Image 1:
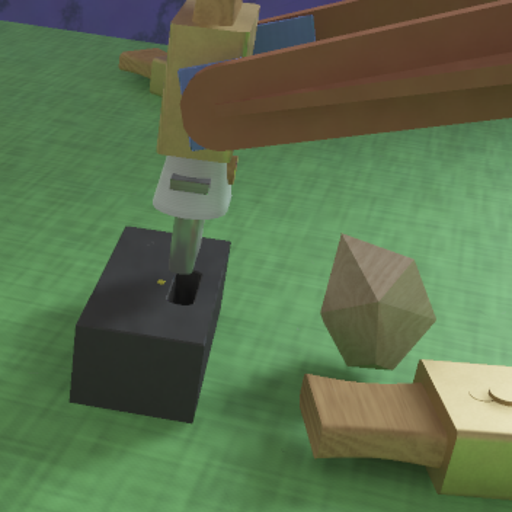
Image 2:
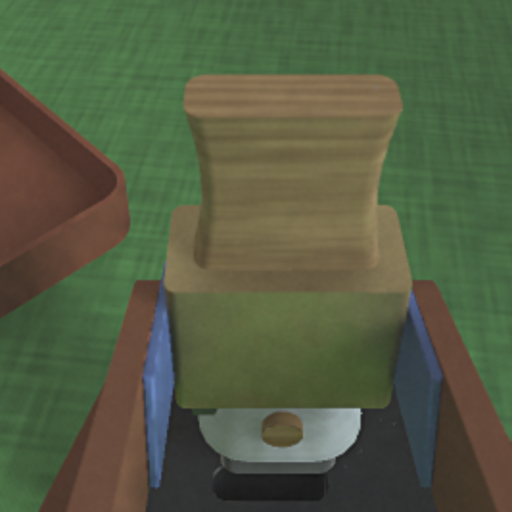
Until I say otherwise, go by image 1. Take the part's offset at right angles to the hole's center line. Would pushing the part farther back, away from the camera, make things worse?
Yes
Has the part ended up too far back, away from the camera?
Yes
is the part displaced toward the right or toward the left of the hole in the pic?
toward the left
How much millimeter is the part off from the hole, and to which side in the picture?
1 mm to the left
